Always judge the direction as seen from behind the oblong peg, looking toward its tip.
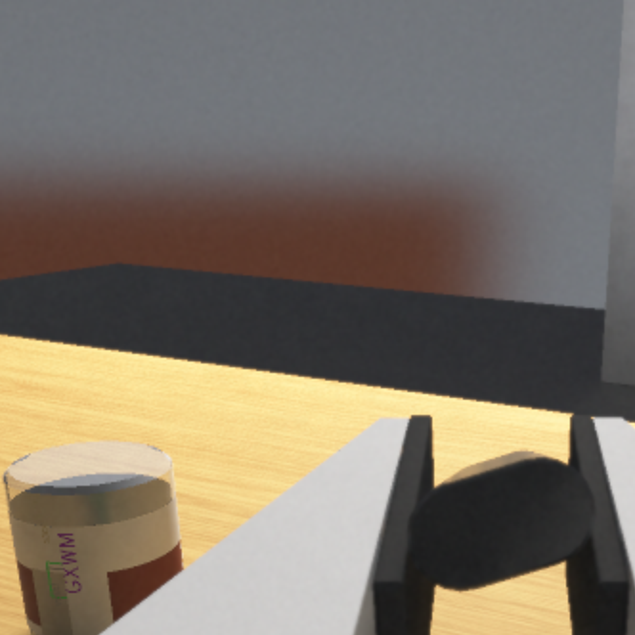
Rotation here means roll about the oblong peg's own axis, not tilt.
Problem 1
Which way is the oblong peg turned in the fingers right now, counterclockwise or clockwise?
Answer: counterclockwise
